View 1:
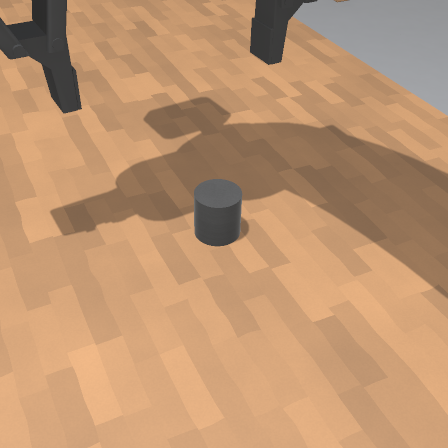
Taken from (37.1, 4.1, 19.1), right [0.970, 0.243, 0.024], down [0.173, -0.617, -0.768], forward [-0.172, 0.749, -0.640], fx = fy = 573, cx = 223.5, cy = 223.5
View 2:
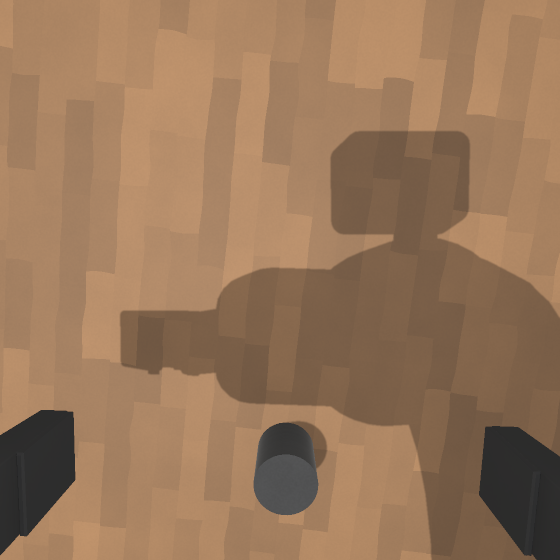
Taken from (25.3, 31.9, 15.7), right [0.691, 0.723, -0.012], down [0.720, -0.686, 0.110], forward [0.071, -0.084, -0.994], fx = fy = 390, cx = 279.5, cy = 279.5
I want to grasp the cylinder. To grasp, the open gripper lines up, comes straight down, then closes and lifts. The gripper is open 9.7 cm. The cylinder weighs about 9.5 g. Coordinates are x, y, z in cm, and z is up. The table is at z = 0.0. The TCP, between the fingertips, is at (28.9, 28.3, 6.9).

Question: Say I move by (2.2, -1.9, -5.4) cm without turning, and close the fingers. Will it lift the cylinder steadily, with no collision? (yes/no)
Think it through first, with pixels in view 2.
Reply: Open fingertips: (158, 443) and (411, 452)
Their height above the table: 1.5 cm
Way in: clear.
The fingers overlap it by 0.9 cm from their tips.
Width at the pads: 2.3 cm
Once gripped, the pads press on it head-on.
Weight: about 9.5 g
Center of mass: (285, 465), 0.6 cm horizontally from the middle of where it's gripped
The pads can hold that.
Answer: yes

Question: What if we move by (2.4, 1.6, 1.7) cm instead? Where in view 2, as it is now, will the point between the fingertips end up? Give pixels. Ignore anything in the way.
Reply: (420, 532)

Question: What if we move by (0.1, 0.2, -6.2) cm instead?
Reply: (285, 365)

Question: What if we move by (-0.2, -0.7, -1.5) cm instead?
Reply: (253, 434)

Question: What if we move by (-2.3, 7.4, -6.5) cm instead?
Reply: (378, 193)
